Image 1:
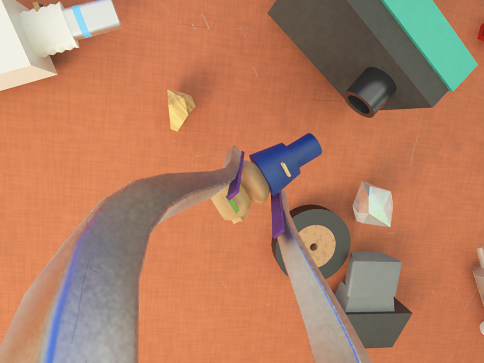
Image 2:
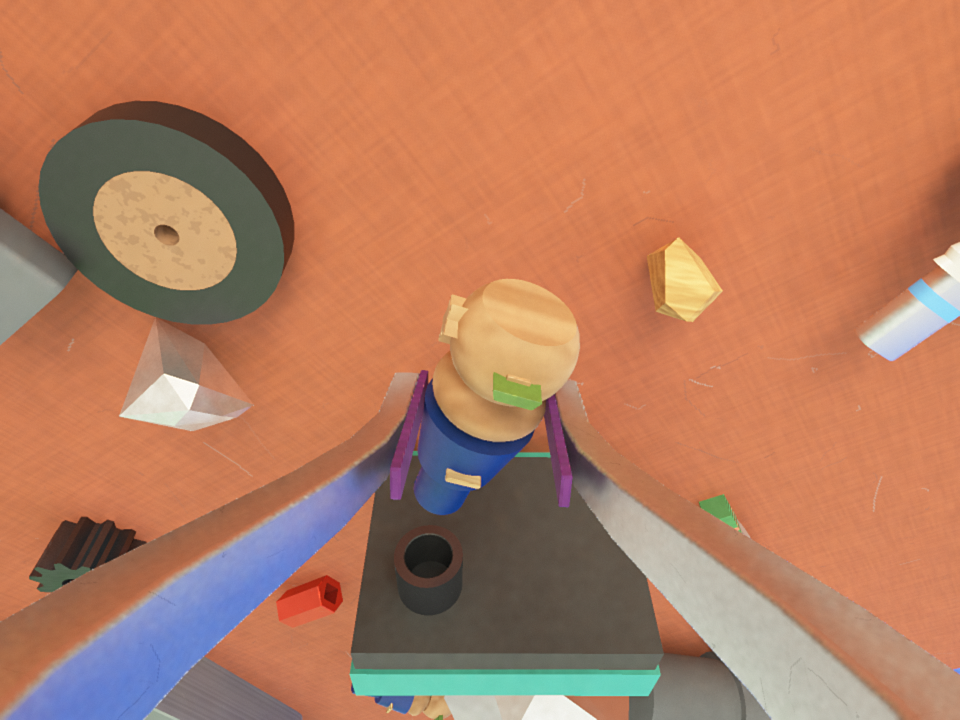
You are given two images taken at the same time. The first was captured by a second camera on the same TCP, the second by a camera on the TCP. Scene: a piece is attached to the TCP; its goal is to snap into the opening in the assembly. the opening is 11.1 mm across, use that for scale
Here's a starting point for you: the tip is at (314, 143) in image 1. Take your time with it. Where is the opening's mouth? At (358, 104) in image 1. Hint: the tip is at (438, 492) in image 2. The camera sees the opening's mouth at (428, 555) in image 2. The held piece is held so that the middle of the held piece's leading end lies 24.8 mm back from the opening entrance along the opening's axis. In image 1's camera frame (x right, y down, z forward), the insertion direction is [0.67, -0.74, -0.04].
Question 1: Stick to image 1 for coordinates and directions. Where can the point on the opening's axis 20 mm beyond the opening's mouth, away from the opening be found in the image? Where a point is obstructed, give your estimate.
(326, 139)
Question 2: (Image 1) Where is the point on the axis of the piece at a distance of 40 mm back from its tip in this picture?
(235, 191)
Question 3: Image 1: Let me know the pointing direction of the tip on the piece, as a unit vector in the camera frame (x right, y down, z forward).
[0.85, -0.52, 0.05]
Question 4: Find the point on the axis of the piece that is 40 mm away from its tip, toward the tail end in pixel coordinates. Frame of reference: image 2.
(507, 355)
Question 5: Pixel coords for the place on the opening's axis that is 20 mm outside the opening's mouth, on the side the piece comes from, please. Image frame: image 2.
(425, 505)
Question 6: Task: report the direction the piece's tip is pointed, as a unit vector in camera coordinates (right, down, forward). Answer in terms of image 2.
[-0.33, 0.70, 0.63]
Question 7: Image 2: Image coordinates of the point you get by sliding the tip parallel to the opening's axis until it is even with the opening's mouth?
(440, 555)
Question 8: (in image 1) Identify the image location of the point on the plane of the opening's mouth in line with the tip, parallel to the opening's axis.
(354, 100)
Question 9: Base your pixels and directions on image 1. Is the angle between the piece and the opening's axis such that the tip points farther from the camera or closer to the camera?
farther
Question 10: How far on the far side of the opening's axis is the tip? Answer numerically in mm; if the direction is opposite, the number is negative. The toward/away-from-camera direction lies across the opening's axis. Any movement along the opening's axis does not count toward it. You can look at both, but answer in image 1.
-1
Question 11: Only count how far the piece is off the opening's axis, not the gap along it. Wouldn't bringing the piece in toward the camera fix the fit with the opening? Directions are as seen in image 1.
No
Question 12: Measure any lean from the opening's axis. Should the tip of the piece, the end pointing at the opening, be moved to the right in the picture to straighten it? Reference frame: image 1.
No
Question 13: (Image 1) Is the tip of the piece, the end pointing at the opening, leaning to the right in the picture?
Yes
